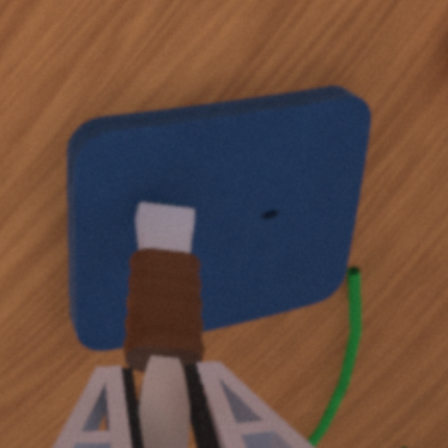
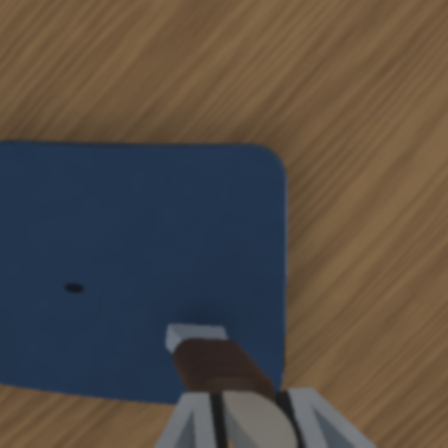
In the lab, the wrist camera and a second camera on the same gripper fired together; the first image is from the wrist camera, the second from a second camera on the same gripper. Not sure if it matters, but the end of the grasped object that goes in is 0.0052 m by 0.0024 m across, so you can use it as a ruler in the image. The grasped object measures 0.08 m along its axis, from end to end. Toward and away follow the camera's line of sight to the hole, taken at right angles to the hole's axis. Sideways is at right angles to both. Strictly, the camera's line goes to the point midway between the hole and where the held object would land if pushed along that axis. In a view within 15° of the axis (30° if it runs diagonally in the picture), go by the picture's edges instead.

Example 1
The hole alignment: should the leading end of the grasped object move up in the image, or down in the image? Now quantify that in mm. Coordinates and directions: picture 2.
up, 9.4 mm

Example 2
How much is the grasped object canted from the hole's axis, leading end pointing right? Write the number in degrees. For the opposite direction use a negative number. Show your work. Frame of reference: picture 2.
Leading end at (192, 333)
50 mm back along its center line: (235, 396)
If it were straight, that would be at (143, 419)
The difference has a component of 89.1 px right
At about 5.51 px/mm, that's 89.1 / 5.51 = 16.2 mm
Its rear end leans asin(16.2 / 50) = 19° that way, so its leading end points left
So: -19

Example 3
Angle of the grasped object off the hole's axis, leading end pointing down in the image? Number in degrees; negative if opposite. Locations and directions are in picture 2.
6
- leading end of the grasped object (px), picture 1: (165, 204)
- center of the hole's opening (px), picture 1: (269, 214)
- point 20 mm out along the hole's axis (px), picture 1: (306, 253)
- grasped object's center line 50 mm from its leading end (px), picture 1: (163, 356)
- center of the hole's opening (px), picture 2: (73, 287)
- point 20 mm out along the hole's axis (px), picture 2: (45, 310)
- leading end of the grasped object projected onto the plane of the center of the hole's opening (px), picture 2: (192, 331)
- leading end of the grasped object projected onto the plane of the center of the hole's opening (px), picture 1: (164, 202)
